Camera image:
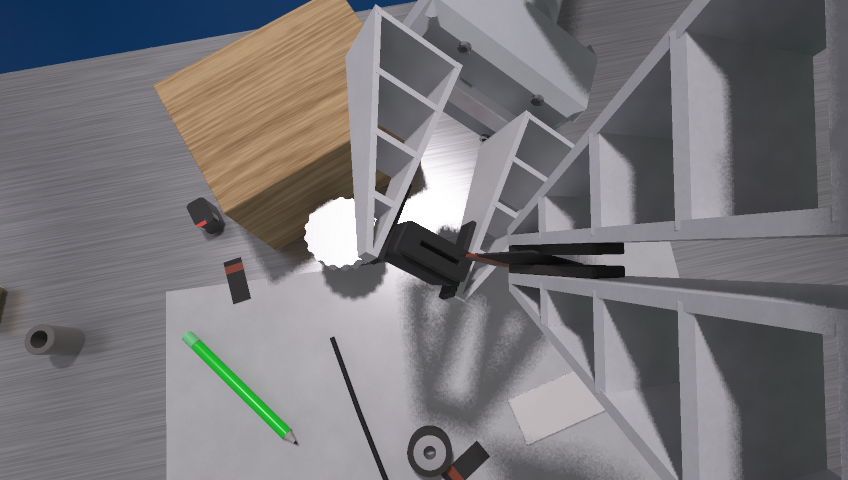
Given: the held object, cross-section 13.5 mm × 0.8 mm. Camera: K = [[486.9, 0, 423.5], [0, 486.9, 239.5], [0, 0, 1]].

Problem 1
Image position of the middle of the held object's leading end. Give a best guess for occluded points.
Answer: (480, 261)
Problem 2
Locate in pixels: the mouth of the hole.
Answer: (440, 253)
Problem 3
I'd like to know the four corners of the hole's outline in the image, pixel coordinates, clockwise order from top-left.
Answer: (422, 240), (460, 261), (458, 265), (420, 244)
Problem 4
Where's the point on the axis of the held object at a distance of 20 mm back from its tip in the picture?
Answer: (522, 259)
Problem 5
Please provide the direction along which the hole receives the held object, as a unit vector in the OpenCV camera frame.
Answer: [-0.39, 0.06, 0.92]
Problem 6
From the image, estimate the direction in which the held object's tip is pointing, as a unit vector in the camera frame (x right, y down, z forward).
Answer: [-0.39, 0.06, 0.92]
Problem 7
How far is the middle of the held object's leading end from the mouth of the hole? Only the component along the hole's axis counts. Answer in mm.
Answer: 17.6 mm
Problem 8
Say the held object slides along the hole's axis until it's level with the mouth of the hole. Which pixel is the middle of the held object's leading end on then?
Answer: (452, 262)
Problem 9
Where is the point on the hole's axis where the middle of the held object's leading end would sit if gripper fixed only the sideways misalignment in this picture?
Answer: (467, 250)
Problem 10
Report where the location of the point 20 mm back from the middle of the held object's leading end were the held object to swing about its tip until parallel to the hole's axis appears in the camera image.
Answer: (522, 259)
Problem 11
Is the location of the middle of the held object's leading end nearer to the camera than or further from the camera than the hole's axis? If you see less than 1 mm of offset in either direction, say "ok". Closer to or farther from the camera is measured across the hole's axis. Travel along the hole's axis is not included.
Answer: further
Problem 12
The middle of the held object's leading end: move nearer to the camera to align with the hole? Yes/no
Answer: yes
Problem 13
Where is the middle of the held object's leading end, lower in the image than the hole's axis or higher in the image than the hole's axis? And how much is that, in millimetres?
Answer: 3.0 mm lower
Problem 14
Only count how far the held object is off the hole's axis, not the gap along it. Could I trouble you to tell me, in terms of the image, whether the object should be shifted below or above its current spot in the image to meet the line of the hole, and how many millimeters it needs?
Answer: Above, 3.0 mm
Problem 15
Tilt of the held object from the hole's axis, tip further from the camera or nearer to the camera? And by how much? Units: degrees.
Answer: 0 degrees
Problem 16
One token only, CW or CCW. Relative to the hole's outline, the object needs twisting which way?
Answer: CW
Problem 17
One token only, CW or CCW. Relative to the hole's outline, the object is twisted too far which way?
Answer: CCW
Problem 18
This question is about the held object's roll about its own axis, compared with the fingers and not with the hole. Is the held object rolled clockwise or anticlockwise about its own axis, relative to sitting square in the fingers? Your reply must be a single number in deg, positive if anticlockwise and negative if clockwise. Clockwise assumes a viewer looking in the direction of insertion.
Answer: -14
